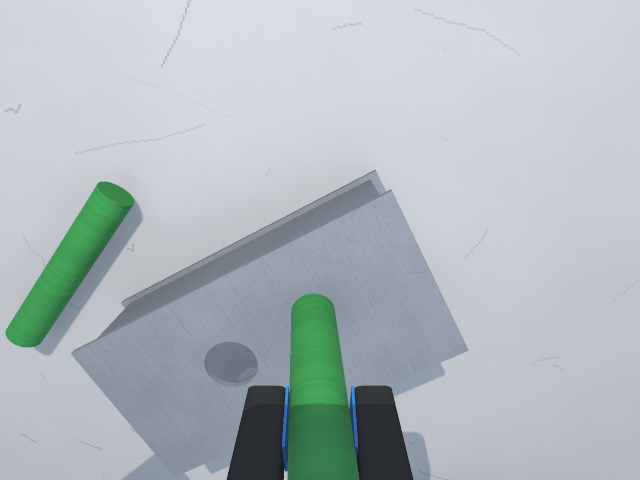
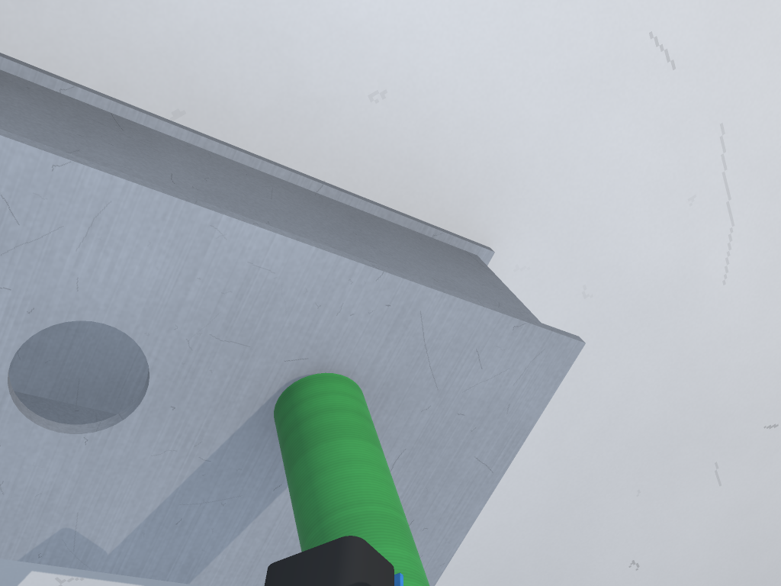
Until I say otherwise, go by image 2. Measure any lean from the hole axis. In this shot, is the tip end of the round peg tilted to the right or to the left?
It's tilted to the right.
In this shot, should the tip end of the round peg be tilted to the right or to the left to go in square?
It should be tilted to the left.
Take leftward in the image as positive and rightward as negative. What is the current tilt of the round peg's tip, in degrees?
-4°
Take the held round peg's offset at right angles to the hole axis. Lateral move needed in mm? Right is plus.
-32.9 mm
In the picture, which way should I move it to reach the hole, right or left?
left
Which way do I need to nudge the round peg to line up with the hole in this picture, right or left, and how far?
Left, 32.9 mm
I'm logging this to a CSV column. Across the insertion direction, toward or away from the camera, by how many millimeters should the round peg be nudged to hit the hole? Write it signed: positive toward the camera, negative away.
14.5
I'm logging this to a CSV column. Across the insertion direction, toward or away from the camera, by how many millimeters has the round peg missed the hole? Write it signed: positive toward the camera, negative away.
-14.5
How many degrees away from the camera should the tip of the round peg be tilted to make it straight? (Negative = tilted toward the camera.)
5°
